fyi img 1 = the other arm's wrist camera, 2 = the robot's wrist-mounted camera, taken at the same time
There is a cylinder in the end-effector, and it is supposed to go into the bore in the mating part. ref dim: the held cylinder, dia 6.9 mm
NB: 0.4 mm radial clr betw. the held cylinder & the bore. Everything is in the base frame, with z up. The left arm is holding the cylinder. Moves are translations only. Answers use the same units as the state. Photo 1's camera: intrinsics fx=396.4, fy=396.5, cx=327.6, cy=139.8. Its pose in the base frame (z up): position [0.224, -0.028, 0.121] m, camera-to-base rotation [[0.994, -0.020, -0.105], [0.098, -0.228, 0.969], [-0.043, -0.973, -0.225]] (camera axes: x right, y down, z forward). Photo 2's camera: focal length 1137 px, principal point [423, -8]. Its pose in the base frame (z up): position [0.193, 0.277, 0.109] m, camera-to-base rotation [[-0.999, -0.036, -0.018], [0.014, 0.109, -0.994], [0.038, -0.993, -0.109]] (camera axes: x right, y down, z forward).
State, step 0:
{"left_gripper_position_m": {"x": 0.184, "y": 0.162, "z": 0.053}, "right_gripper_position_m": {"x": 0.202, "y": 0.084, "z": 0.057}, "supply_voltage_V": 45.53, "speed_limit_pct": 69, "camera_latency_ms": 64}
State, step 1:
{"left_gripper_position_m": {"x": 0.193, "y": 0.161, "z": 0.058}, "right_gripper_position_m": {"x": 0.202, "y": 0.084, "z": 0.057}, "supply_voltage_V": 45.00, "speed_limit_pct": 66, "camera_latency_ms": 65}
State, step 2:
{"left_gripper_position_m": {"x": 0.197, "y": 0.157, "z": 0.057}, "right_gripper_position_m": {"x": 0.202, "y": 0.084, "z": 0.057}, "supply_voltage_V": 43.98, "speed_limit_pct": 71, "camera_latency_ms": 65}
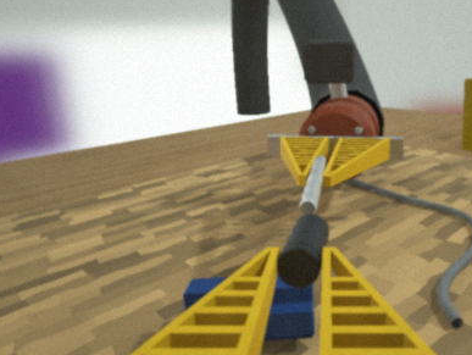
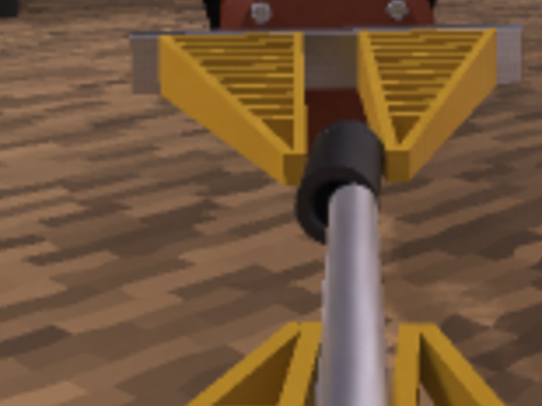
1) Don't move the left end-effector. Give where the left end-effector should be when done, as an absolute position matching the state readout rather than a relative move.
{"x": 0.197, "y": 0.157, "z": 0.057}
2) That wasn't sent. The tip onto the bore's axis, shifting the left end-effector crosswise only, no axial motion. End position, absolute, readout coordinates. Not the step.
{"x": 0.200, "y": 0.157, "z": 0.053}
